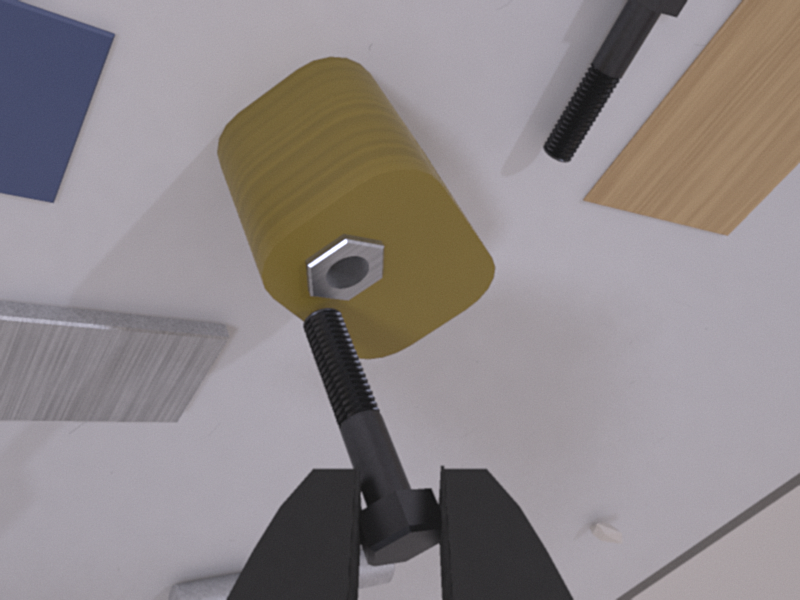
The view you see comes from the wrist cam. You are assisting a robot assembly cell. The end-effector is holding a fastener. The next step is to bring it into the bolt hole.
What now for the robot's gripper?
Shift the fastener 7.9 mm right and 8.5 mm toward the camera. Then slide it straight in.
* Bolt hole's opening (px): (347, 272)
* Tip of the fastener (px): (322, 320)
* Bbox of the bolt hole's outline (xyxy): [325, 256, 369, 288]
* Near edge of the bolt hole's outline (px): (342, 258)
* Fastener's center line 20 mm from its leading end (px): (354, 406)
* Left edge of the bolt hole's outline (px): (326, 281)
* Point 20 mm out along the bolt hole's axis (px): (386, 356)
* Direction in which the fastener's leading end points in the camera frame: [-0.35, -0.74, 0.57]
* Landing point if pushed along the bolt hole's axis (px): (320, 315)
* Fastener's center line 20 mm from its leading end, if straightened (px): (356, 404)
